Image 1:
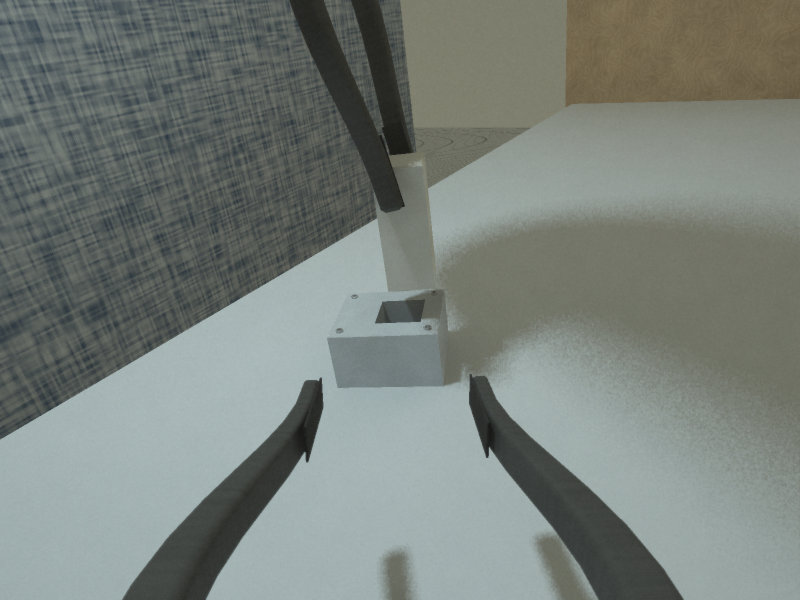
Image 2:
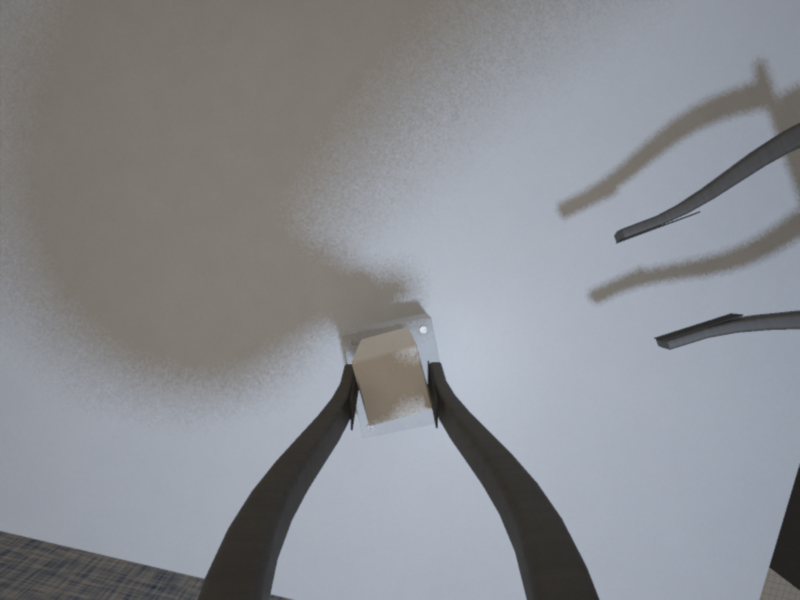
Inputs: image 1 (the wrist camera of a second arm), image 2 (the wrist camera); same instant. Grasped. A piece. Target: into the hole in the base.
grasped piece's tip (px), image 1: (413, 280)
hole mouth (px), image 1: (400, 311)
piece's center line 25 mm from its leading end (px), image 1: (407, 236)
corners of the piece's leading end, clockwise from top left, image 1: (393, 272), (434, 269), (434, 288), (389, 292)
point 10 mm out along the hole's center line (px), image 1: (398, 294)
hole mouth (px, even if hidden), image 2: (394, 366)
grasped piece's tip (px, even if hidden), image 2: (391, 356)
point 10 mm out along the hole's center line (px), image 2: (394, 370)
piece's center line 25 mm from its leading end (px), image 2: (391, 365)
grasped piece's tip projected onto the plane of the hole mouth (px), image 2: (391, 350)
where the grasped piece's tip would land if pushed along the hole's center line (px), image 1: (416, 310)
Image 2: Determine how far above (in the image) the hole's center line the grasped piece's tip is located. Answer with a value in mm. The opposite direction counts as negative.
8.7
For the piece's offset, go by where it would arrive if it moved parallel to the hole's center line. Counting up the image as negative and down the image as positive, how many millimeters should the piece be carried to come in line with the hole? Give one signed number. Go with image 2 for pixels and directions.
+8.7 mm
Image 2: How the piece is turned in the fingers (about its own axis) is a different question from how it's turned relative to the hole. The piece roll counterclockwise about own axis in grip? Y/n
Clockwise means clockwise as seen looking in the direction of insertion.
yes
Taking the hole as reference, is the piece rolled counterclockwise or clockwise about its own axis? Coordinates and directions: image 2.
counterclockwise
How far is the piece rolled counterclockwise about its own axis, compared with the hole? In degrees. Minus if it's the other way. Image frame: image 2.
4
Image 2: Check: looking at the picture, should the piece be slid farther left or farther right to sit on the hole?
Farther right
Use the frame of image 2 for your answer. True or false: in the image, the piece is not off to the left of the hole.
False
